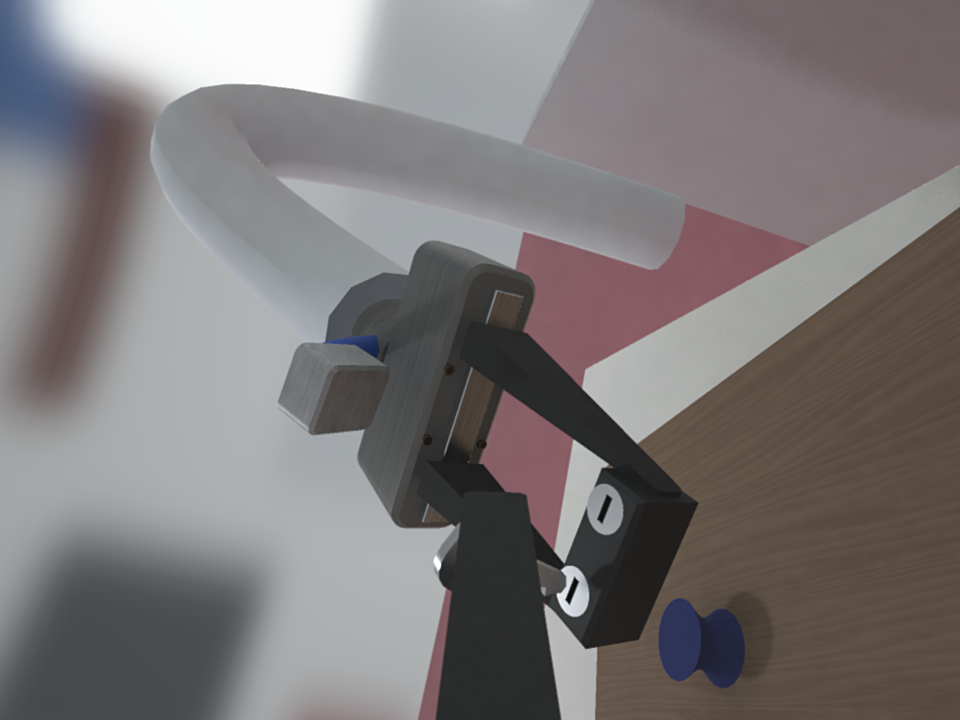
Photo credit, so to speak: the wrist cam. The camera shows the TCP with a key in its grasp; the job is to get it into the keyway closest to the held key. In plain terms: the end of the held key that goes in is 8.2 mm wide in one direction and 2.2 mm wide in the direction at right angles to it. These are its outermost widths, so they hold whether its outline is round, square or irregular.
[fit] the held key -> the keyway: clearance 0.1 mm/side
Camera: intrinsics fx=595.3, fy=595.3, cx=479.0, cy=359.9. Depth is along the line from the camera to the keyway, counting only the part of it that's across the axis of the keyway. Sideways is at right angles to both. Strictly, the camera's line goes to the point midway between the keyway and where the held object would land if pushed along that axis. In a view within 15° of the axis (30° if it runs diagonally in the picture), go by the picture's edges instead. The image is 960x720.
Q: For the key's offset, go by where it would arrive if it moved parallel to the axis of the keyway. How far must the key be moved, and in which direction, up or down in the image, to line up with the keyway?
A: 1 mm down
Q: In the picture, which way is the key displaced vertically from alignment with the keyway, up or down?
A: Up
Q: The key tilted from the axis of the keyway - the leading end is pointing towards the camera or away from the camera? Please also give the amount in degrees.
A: 14° away
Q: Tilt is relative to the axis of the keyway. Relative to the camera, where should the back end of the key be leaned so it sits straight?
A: Away from the camera
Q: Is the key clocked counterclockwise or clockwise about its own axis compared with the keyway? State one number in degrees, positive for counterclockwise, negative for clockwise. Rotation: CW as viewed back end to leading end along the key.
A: -3
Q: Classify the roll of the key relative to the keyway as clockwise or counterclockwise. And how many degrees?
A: 3° clockwise
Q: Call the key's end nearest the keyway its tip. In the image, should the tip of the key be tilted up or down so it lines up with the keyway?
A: up
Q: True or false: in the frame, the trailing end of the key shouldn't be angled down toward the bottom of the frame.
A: False
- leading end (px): (561, 587)
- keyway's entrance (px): (572, 590)
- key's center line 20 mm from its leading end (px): (519, 568)
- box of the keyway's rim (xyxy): [565, 576, 579, 605]
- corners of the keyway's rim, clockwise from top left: (574, 576), (579, 581), (569, 605), (565, 599)
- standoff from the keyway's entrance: 4 mm
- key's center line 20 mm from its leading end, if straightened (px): (507, 592)
